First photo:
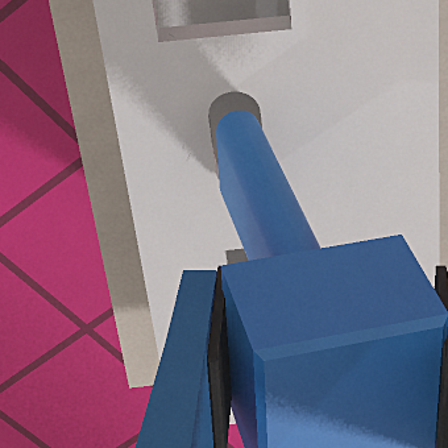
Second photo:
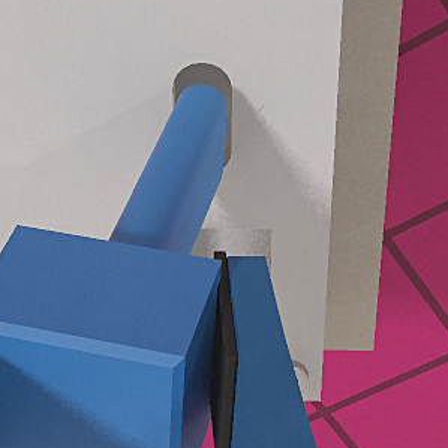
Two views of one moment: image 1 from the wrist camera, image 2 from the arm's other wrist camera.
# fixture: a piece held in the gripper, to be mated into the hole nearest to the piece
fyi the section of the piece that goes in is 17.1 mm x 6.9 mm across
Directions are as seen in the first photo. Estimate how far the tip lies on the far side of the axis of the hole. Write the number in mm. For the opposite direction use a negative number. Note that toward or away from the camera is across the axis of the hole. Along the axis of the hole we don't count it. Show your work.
The first photo: tip at (239, 157), hole at (237, 142)
The second photo: tip at (200, 137), hole at (202, 120)
Let g be the gap along the axis, d the offset away from the first photo's camera, and s the offset to the right in the first photo
s ≈ 0.0 mm
In the first photo it looks 2.4 mm out along the axis: 0.51 g + 0.86 d = 2.4
In the second photo it looks 2.5 mm out along the axis: 0.52 g - 0.85 d + 0.05 s = 2.5
Solving: g = 4.8 mm, d = 0.0 mm
So: 0.0

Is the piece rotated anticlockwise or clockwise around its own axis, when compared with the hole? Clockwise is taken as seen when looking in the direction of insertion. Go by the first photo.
Clockwise

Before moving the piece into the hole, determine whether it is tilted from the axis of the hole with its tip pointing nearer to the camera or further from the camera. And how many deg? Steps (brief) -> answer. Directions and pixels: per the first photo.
If it were straight, the piece would be seen about 32° from end-on
It's seen about 33° from end-on
Its back end leans 33 - 32 = 1° further from the camera, so its tip points nearer to the camera
So: 1° nearer

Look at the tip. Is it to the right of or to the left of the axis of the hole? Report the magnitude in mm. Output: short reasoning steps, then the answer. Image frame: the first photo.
Tip at (239, 157), hole at (237, 142)
Gap along the axis ≈ 4.8 mm
Pushed straight in, it lands at (237, 142)
Its miss has a component of 0.0 px to the right
Scale that way ≈ 6.18 px/mm
Offset = 0.0 / 6.18 = 0.0 mm
So: 0.0 mm

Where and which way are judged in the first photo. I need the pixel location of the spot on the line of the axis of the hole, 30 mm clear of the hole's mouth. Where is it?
(247, 250)

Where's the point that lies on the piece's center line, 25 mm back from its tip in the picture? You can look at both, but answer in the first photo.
(278, 245)

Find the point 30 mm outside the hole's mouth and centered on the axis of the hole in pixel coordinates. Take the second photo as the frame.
(191, 243)

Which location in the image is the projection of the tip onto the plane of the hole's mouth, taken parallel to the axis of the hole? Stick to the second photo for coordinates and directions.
(202, 120)
